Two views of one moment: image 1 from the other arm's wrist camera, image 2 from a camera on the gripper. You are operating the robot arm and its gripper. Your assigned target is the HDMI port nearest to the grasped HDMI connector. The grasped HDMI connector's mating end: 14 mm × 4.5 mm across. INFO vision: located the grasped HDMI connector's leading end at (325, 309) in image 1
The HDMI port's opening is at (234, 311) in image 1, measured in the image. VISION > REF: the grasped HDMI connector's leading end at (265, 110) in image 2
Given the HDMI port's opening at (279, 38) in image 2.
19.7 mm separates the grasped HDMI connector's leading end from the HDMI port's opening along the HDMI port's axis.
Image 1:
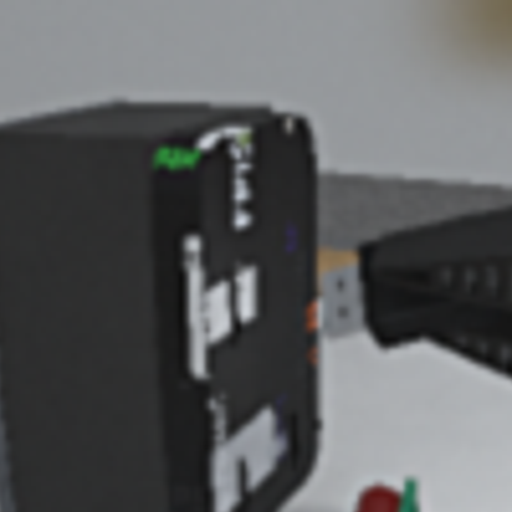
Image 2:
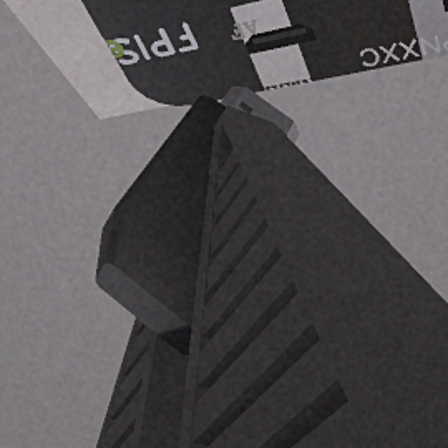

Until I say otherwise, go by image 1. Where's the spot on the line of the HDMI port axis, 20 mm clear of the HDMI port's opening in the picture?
(326, 320)
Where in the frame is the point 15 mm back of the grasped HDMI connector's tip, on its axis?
(397, 289)
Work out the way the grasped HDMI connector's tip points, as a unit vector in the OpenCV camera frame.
[-0.96, 0.26, 0.07]
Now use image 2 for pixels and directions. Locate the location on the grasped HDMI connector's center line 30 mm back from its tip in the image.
(181, 251)
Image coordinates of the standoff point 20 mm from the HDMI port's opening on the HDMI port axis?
(277, 109)
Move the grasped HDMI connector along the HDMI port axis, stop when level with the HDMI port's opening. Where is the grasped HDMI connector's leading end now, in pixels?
(268, 40)
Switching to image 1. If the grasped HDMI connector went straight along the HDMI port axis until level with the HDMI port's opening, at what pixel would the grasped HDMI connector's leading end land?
(233, 301)
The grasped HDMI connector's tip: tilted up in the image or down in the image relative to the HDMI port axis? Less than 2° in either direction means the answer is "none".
down
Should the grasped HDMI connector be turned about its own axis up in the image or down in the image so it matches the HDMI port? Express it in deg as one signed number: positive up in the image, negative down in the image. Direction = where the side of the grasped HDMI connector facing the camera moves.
-44
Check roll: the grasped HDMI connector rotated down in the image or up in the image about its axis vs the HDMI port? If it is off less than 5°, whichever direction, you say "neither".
up
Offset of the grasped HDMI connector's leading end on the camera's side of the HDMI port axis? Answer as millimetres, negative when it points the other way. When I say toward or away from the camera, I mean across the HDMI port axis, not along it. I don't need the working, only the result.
0.6
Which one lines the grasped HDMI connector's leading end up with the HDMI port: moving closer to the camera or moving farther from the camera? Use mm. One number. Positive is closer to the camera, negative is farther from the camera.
-0.6
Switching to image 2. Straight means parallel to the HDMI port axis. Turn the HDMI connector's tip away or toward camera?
toward
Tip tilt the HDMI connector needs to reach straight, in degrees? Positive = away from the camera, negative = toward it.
-3°
